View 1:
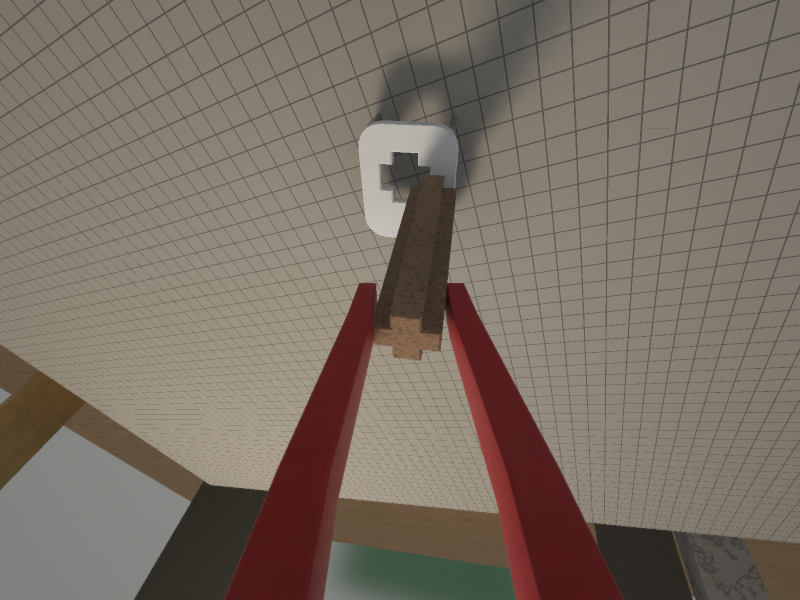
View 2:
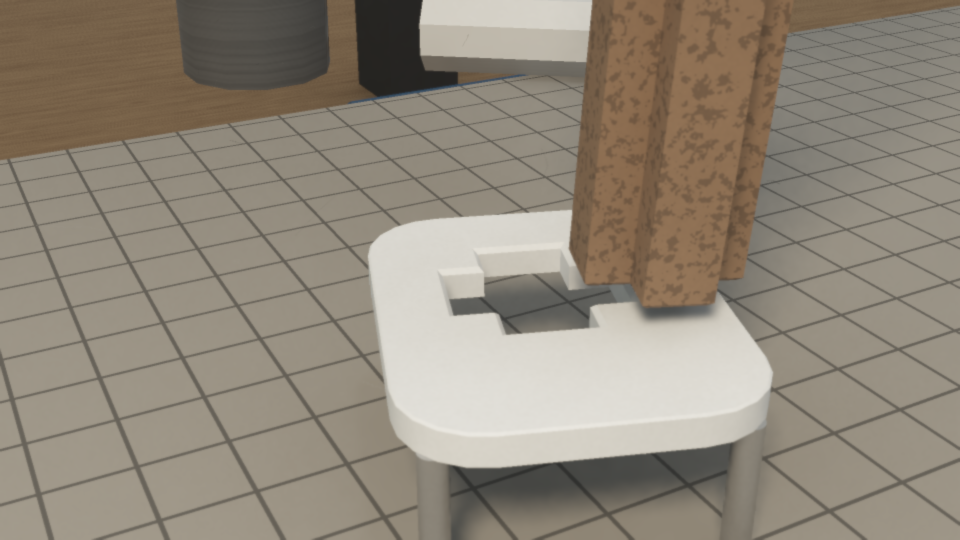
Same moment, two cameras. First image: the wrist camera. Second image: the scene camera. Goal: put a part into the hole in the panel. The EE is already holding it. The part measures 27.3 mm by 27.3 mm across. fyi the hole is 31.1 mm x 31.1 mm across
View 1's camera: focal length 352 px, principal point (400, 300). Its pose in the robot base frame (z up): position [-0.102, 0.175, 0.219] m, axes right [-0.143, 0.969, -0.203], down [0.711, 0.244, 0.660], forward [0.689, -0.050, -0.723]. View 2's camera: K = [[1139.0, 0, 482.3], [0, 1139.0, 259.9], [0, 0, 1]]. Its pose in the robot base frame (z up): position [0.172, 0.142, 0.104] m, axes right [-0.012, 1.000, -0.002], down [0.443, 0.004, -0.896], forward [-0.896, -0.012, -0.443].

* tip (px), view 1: (433, 195)
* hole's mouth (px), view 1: (404, 178)
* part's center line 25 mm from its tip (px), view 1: (429, 217)
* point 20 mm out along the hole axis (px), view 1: (398, 192)
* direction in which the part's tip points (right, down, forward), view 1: [0.16, -0.70, 0.69]
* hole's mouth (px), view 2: (535, 284)
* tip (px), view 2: (653, 267)
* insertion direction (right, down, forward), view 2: [0.00, 0.90, 0.44]
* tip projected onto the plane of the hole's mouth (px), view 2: (651, 295)
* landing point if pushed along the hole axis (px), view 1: (434, 191)
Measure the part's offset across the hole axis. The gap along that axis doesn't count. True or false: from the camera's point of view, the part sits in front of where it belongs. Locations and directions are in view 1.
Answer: False
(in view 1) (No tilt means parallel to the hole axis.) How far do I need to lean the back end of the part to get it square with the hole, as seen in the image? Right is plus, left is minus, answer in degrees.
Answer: -3°
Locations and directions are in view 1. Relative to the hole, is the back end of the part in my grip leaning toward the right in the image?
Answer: Yes
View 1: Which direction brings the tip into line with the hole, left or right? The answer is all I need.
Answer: left
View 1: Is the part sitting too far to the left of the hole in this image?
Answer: No
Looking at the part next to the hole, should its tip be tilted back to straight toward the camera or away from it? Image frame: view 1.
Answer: Its tip should be tilted back away from the camera.
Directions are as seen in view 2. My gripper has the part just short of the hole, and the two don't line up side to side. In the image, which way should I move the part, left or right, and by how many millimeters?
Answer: Left, 20.2 mm
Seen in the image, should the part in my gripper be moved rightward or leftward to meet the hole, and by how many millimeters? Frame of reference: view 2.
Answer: Leftward, 20.2 mm
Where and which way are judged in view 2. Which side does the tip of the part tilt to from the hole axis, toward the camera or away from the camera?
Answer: away
